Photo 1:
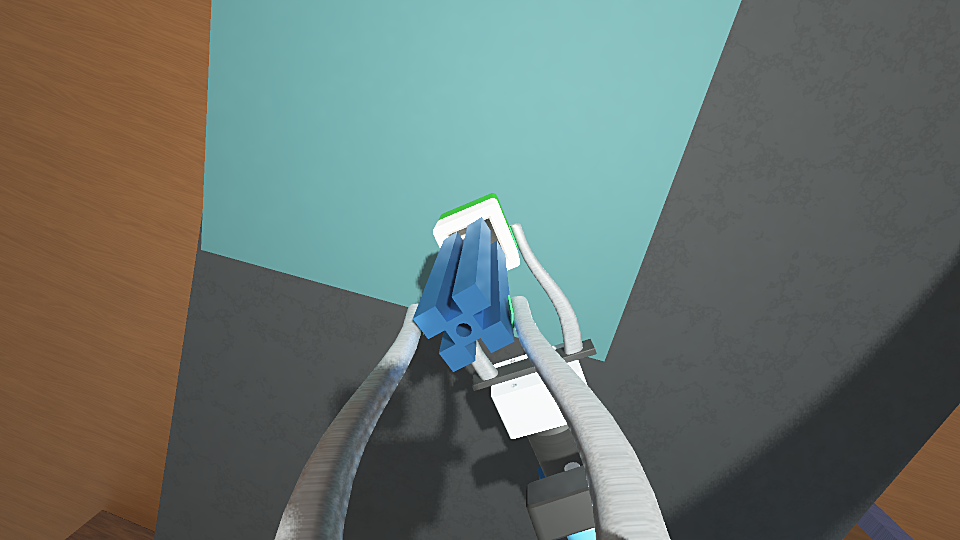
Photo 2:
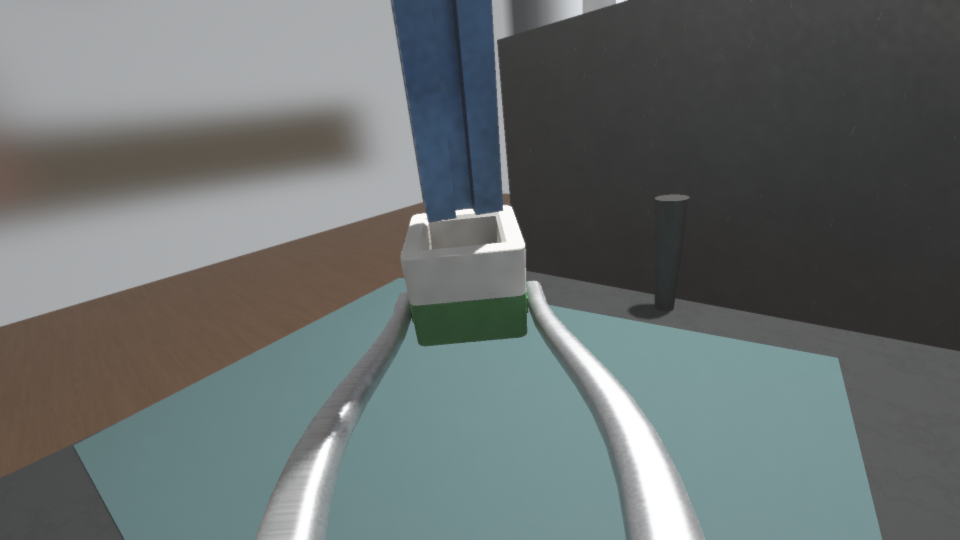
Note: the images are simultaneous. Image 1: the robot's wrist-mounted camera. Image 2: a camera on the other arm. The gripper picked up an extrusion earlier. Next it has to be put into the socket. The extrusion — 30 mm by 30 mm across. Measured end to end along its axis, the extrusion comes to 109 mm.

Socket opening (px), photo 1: [476, 247]
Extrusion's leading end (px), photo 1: [474, 246]
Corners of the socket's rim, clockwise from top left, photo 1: [446, 235], [489, 218], [506, 259], [465, 274]
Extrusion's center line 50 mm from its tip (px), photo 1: [470, 275]
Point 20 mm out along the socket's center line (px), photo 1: [475, 257]
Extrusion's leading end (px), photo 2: [460, 204]
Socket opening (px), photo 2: [461, 229]
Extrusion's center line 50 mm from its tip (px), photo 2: [445, 72]
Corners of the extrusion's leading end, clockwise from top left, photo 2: [422, 199], [486, 189], [503, 211], [428, 222]
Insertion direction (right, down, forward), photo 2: [0.09, 0.87, 0.49]
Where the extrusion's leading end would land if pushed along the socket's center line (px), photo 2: [462, 225]
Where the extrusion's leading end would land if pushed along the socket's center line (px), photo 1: [475, 242]
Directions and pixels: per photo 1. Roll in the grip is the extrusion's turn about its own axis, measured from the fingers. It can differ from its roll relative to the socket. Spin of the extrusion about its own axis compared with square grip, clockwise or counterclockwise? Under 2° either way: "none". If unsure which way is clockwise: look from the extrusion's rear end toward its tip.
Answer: Counterclockwise
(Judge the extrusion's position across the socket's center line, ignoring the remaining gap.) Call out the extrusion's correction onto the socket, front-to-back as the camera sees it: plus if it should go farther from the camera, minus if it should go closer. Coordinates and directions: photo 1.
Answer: +3 mm
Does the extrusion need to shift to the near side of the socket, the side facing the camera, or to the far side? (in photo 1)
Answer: far
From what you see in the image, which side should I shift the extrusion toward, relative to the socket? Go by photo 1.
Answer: The right
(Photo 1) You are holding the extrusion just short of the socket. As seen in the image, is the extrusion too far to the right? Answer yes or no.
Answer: No
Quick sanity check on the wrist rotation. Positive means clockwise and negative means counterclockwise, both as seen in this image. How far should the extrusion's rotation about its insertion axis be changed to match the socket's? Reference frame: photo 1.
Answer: 8.9°
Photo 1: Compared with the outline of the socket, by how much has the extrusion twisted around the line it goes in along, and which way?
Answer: Anticlockwise, 8.9°.
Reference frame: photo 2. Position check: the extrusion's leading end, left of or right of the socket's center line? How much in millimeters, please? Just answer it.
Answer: 0 mm
